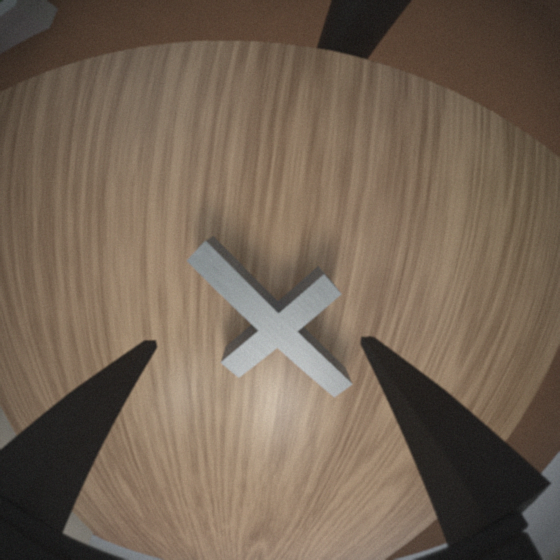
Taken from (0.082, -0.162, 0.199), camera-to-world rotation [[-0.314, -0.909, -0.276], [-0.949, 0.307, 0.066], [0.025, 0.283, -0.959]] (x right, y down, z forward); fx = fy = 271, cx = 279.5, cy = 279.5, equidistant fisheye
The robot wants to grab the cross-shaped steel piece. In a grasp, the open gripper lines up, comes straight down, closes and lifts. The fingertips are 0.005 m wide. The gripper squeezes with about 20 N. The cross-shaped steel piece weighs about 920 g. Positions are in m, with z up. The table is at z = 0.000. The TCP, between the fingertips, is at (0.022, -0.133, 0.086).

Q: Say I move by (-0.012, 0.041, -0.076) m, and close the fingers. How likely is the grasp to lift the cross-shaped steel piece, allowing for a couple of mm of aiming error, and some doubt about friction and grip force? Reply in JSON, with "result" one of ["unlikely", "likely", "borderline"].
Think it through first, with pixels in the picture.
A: Open fingertips: (157, 322) and (283, 321)
Their height above the table: 0.009 m
Way in: a finger hits the cross-shaped steel piece at (284, 328).
Answer: {"result": "unlikely"}
